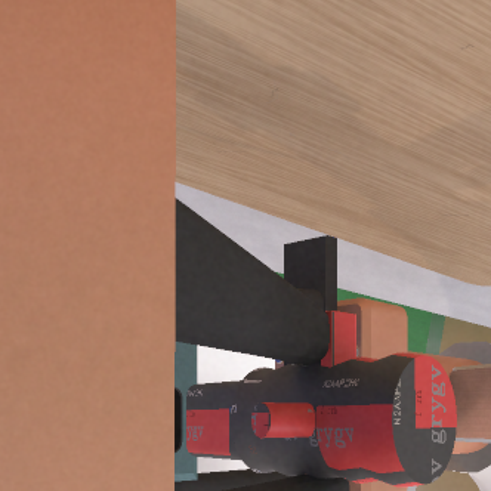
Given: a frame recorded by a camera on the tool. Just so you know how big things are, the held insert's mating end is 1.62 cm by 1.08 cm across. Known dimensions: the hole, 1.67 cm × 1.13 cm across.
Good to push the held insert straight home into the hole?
Yes. It's lined up and straight, so push it straight in.
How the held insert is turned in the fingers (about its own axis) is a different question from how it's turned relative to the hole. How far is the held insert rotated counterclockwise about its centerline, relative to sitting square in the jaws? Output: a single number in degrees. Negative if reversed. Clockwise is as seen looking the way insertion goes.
0
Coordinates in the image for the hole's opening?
[159, 420]
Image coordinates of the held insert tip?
[207, 420]
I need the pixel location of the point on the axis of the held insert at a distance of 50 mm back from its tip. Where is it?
[346, 419]
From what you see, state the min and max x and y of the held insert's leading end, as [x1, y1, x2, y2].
[186, 385, 228, 455]
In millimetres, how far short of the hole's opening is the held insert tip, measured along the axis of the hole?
25.0 mm
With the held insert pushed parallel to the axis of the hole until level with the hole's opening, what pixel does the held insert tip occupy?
[160, 420]
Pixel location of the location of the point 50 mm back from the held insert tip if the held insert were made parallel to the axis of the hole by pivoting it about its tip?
[346, 421]
